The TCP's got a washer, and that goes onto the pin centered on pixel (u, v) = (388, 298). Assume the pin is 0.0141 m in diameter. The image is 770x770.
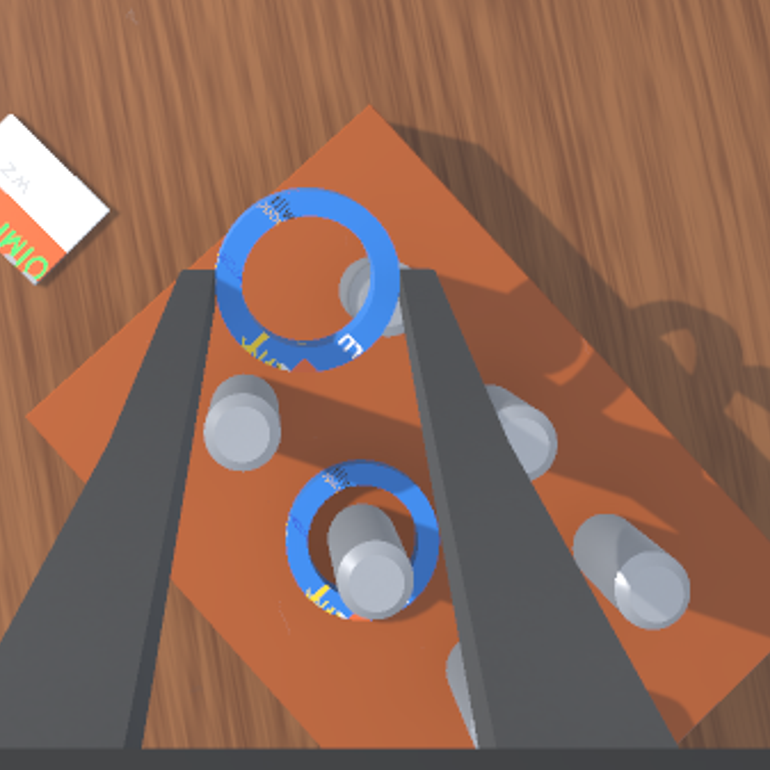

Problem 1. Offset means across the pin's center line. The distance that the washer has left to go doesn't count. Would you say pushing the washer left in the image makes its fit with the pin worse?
Yes
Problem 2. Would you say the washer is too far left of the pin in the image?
Yes
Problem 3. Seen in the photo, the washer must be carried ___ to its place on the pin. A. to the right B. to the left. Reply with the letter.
A
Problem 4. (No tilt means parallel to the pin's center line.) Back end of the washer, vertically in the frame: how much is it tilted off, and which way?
10°, down
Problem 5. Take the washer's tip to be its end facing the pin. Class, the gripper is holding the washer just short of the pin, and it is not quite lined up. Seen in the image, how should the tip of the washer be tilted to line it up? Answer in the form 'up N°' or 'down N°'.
down 10°
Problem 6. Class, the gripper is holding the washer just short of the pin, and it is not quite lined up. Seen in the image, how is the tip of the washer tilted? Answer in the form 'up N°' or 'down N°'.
up 10°
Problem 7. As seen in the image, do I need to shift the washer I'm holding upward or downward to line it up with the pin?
downward
